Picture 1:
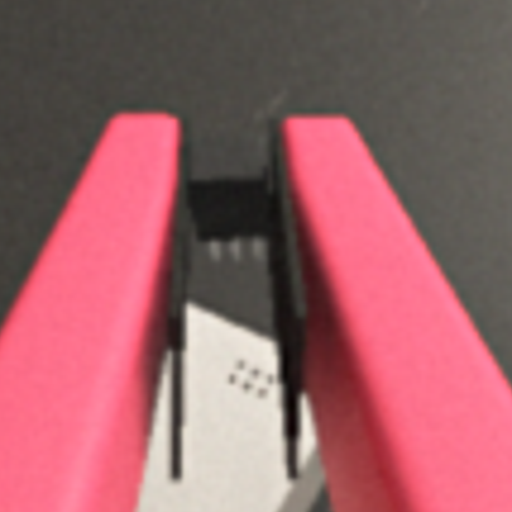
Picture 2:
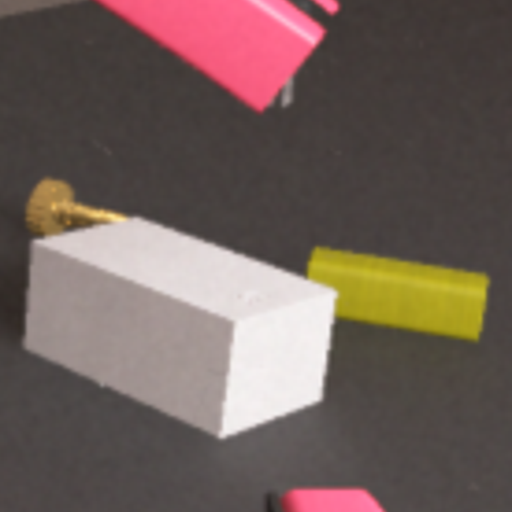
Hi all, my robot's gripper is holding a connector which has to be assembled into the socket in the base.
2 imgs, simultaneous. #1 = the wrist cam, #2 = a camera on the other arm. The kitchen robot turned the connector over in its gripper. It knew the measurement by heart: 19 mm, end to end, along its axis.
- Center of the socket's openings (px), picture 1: [250, 379]
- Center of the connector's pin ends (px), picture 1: [237, 246]
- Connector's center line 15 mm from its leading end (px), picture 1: [228, 179]
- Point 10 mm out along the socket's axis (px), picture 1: [246, 351]
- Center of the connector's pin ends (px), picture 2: [279, 103]
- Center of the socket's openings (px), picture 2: [252, 296]
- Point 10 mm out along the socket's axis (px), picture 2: [258, 247]
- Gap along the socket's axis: 38.7 mm
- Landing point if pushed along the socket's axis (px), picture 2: [255, 298]
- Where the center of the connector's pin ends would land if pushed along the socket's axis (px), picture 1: [255, 375]

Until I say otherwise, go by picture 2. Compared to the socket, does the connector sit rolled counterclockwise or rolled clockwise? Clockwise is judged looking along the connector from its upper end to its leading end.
Counterclockwise

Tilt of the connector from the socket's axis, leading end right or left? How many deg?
Unclear from this view: probably between 27° left and 4° right. A closer look or another angle would help.

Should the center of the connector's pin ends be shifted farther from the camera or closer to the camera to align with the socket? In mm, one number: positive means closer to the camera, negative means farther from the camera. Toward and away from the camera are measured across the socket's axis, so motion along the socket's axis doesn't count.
-0.8

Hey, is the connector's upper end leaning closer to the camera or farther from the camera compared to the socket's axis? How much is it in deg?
Unclear from this view: somewhere between 21° closer and 10° farther. I'd look again from closer, or from another side.
